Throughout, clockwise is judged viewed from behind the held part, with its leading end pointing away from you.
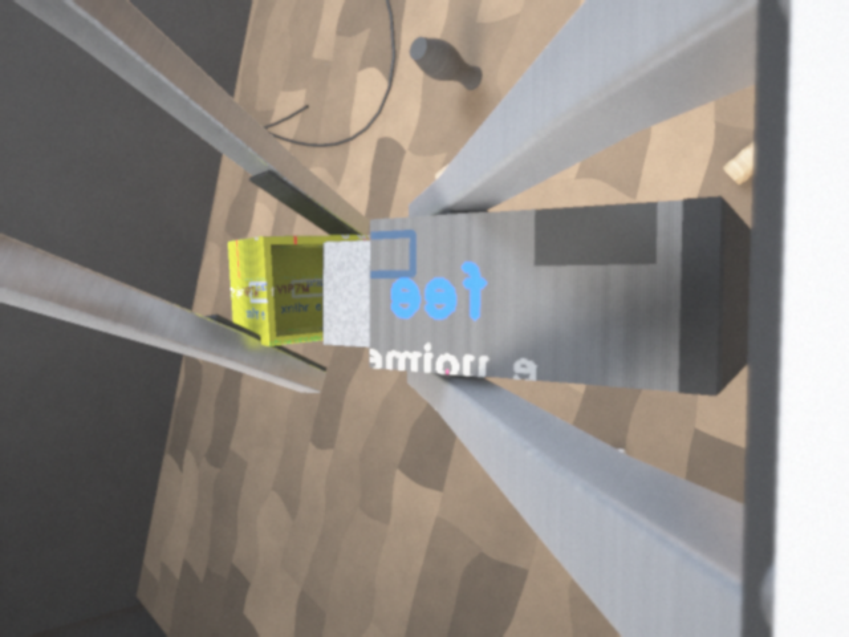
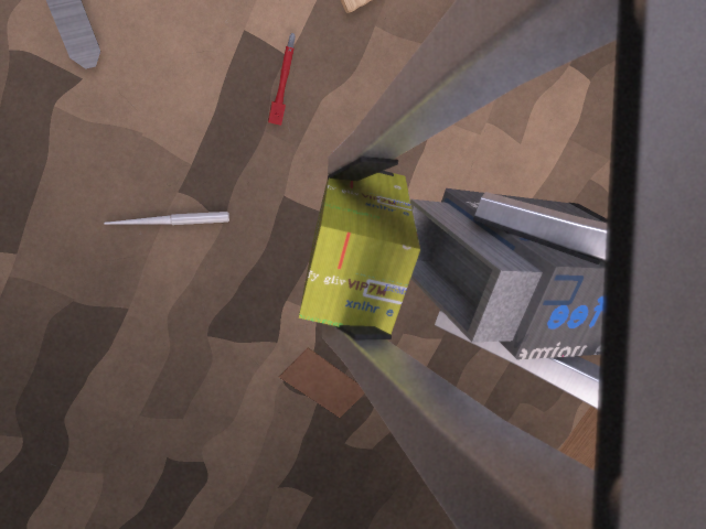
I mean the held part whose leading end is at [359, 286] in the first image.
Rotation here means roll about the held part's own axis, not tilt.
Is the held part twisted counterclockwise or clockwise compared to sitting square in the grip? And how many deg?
clockwise, 27°
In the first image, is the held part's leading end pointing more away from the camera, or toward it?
toward
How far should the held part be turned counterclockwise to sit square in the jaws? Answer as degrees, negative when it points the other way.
+27
